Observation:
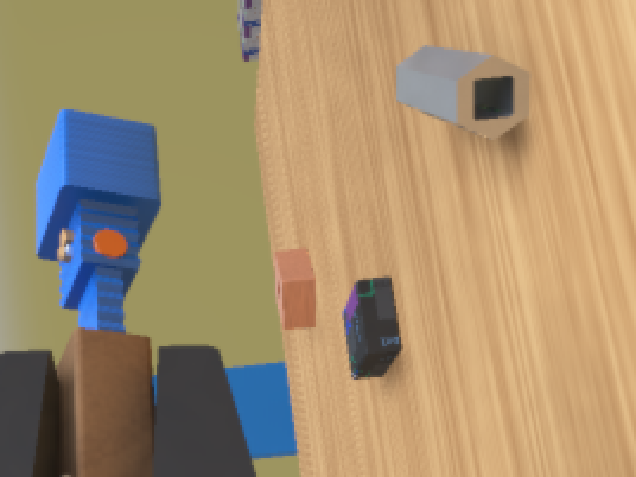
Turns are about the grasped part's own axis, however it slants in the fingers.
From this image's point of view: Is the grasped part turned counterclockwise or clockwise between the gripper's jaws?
Clockwise
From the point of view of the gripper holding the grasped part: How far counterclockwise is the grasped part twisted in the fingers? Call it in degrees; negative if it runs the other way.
-22.5
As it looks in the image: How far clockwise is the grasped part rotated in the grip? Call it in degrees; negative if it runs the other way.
+22.5
